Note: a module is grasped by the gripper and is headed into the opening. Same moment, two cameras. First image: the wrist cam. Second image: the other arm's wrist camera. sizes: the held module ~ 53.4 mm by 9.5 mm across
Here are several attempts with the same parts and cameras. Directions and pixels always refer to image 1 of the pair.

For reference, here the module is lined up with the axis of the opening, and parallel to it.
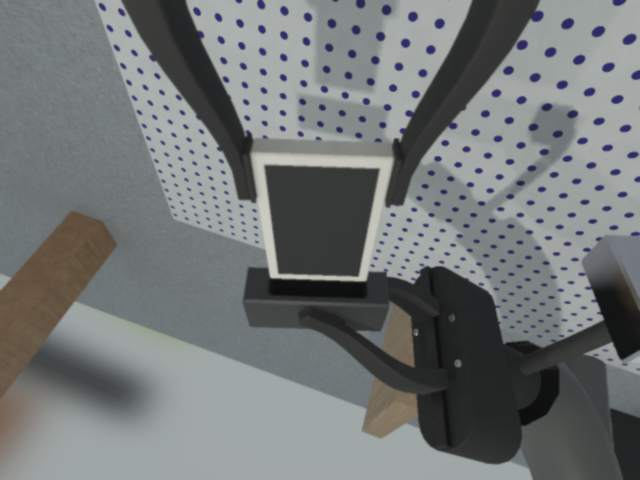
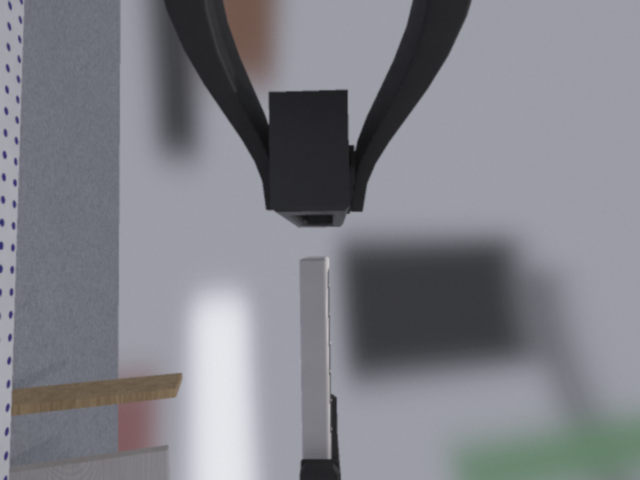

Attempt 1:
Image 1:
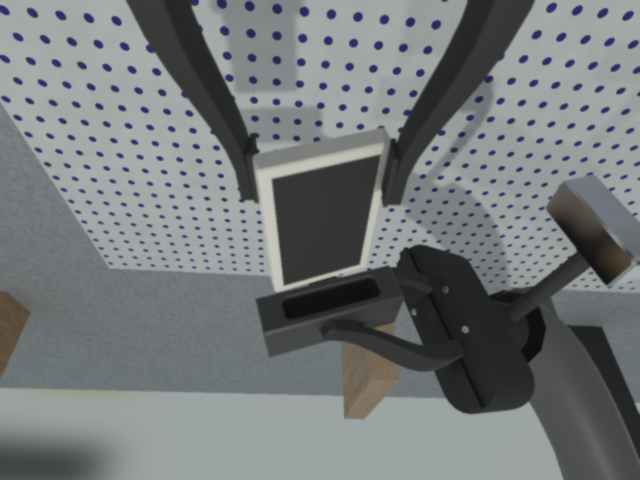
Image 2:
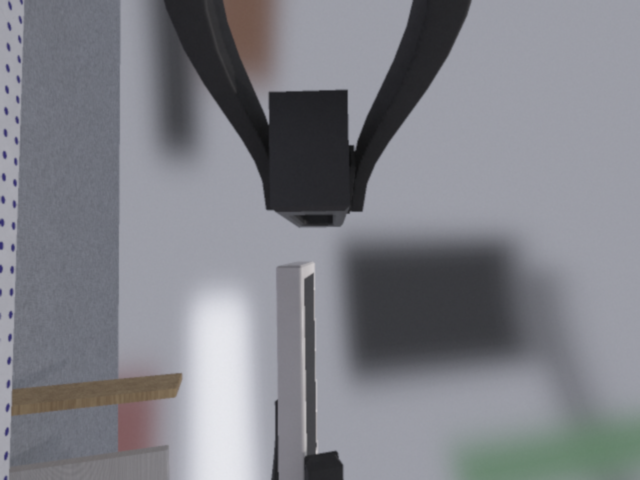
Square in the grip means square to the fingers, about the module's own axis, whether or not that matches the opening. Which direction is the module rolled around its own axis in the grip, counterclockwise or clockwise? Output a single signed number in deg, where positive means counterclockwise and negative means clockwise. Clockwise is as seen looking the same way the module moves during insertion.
20
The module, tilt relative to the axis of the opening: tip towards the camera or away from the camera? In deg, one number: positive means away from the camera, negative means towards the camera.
0
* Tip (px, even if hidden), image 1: [319, 272]
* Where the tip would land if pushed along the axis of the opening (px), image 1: [319, 287]
